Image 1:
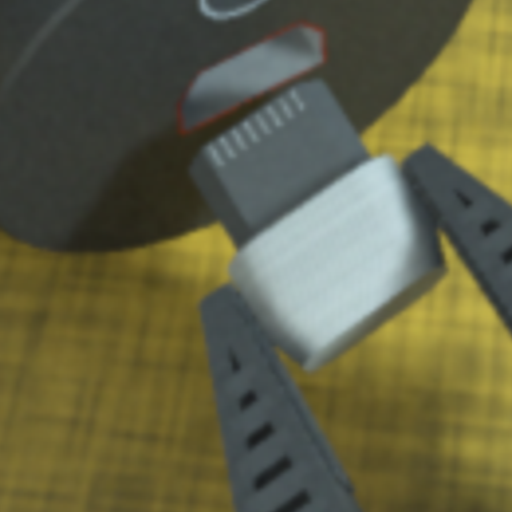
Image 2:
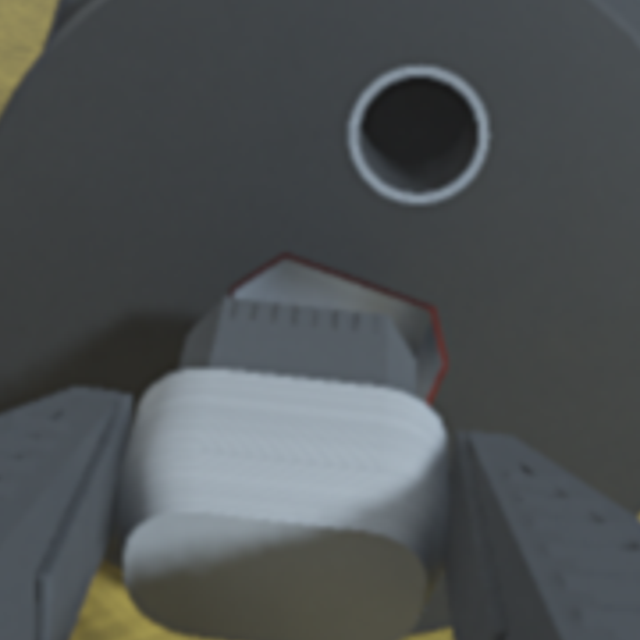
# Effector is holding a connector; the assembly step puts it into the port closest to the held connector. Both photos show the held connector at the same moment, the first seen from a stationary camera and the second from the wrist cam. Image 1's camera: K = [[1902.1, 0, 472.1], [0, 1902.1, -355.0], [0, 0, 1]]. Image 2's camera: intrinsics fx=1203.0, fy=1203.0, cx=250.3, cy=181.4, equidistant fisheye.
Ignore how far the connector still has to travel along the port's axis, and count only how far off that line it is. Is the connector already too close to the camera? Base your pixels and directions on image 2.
Yes
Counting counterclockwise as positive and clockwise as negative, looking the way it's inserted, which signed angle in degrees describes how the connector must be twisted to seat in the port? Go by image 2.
-14°
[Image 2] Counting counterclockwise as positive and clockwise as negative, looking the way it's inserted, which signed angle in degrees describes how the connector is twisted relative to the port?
14°
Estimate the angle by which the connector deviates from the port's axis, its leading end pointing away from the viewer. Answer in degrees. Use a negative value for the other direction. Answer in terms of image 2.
-11
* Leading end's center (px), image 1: [256, 125]
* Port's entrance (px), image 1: [252, 72]
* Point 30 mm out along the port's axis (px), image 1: [349, 226]
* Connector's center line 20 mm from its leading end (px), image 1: [326, 237]
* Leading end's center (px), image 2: [300, 356]
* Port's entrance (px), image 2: [336, 338]
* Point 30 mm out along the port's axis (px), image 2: [329, 466]
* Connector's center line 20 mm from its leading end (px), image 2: [286, 479]
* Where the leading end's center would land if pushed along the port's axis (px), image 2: [304, 327]
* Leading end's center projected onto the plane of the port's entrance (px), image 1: [230, 83]
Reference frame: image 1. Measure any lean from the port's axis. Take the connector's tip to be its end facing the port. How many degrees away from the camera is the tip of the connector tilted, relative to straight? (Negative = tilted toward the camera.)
-11°
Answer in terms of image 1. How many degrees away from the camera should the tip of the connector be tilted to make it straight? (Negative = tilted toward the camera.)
11°
